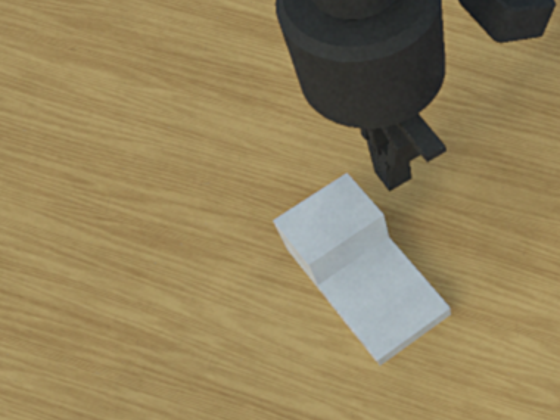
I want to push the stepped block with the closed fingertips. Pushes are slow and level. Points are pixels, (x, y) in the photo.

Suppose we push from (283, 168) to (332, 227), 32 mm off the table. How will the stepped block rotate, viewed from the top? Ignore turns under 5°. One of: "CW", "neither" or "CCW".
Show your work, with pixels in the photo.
In the photo, it goes mostly down.
The center of mass is at (349, 253). Projected to the push's height, it's at (344, 240).
The push's line passes through the center of mass.
Pushing down, through the center of mass, slides it with almost no turn.
Answer: neither
